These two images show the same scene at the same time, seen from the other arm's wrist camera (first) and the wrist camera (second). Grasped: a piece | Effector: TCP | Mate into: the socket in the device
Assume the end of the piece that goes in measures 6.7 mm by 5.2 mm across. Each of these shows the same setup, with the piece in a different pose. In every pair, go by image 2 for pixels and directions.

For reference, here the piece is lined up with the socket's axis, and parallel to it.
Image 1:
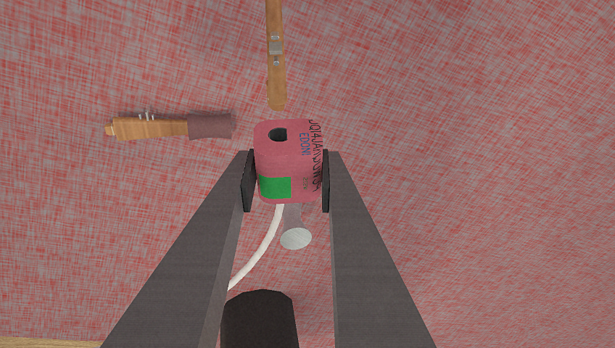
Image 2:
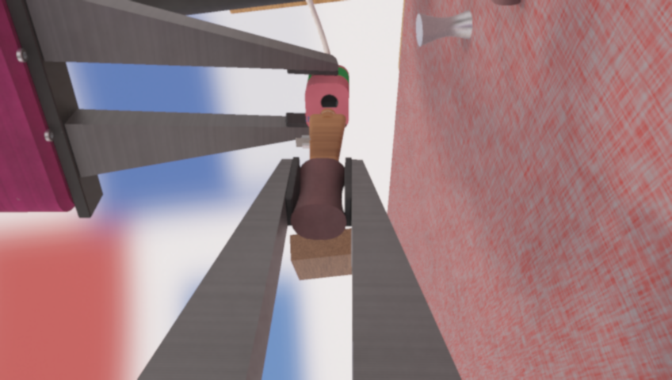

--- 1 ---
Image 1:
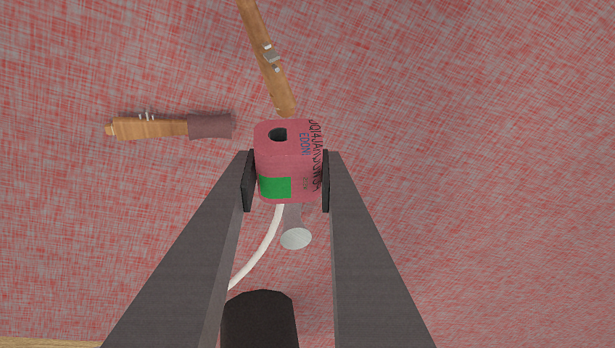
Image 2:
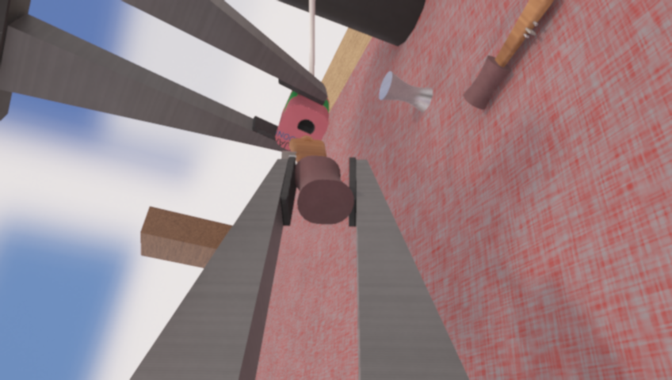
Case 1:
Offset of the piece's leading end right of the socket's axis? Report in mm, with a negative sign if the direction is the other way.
0.9
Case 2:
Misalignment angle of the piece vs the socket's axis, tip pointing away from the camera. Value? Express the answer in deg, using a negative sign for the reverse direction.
15.4
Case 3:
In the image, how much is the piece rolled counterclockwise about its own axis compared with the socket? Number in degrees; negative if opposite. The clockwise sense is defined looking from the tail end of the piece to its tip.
18.2
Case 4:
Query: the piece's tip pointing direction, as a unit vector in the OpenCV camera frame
[-0.14, -0.35, 0.93]
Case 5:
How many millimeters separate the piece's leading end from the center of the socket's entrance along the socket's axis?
7.2 mm

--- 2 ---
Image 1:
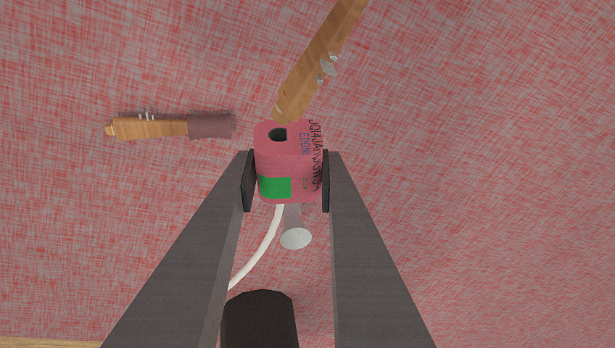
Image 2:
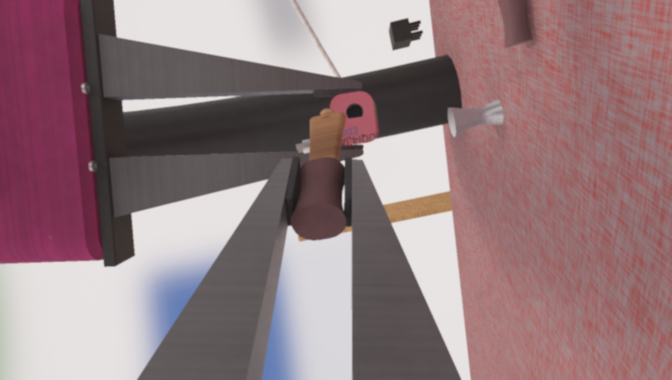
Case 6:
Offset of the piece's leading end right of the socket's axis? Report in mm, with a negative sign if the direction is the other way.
-9.5
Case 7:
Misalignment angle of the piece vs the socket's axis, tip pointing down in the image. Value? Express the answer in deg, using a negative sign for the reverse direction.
-29.4
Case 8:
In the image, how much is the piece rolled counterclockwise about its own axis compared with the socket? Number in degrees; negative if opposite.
4.4
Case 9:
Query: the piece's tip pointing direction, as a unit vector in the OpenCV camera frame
[0.03, -0.59, 0.81]
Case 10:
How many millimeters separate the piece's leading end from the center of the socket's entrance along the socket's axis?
13.0 mm

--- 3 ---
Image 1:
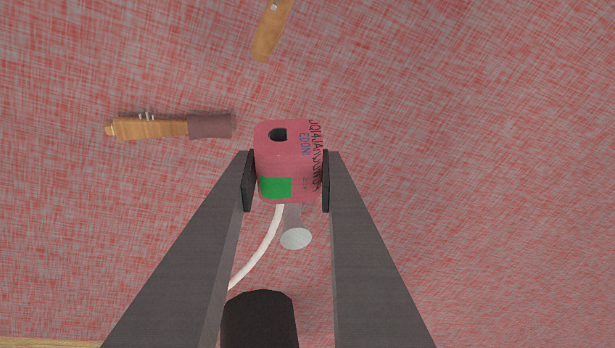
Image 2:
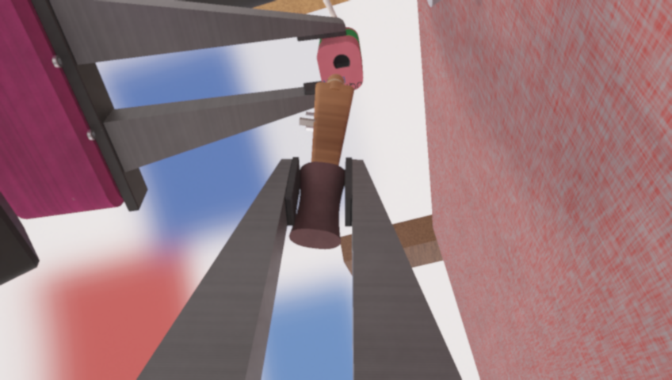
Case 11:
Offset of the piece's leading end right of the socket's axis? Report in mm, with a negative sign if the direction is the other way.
-1.8
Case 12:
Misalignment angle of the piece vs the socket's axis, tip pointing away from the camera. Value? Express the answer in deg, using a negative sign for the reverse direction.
-21.6
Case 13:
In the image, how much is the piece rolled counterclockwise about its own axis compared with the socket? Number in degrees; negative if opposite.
-16.7
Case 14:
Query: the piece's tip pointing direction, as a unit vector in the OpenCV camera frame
[0.09, -0.84, 0.53]
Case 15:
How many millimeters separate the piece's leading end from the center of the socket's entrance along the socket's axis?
28.1 mm

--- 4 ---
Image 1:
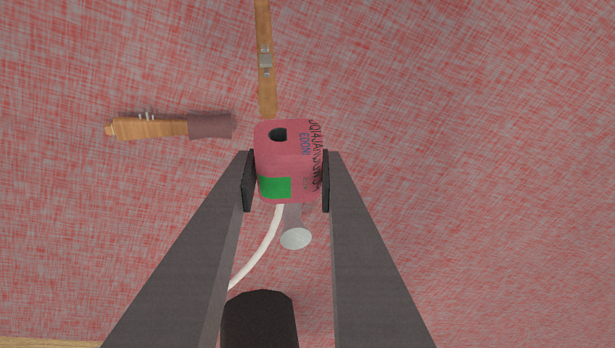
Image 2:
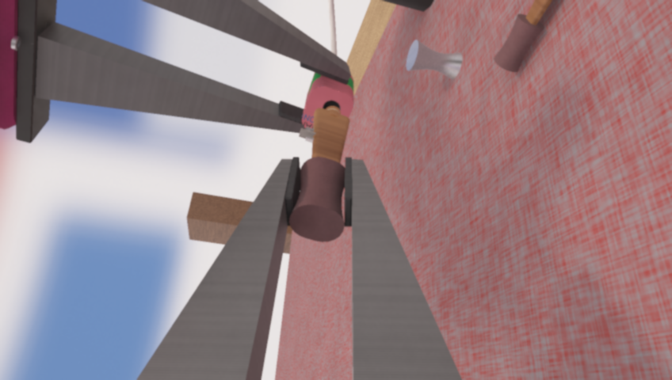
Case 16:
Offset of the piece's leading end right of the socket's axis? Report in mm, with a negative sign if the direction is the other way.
0.7
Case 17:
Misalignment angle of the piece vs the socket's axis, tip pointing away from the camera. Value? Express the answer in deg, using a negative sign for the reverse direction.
0.3
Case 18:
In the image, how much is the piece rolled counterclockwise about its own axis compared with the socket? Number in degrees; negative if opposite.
1.3
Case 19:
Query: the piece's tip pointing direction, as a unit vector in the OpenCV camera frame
[0.06, -0.61, 0.79]
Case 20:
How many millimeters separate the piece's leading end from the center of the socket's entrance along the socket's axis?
8.2 mm

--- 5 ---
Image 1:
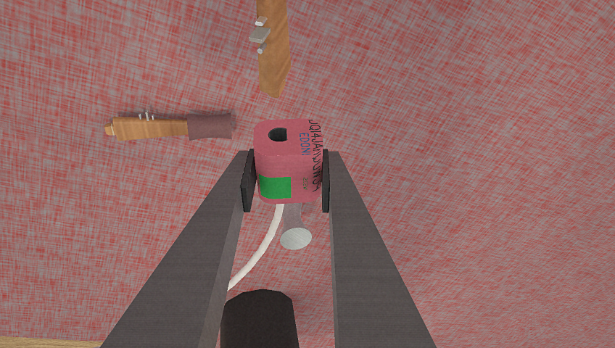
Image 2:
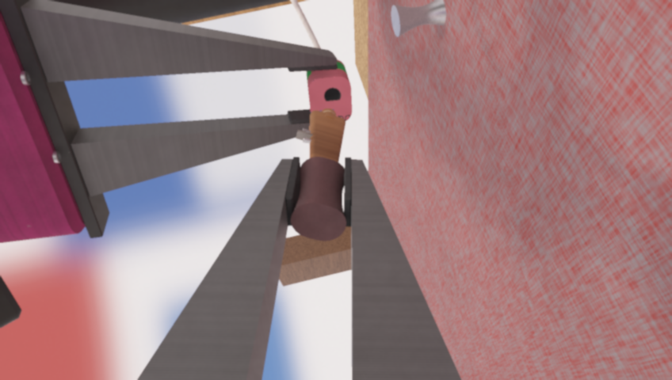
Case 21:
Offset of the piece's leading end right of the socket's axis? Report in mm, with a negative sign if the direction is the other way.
-3.3
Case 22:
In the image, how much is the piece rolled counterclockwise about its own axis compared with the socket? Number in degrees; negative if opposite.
-21.7
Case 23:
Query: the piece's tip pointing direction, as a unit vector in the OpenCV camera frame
[0.03, -0.59, 0.81]
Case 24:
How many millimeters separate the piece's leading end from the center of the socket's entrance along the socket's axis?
18.2 mm
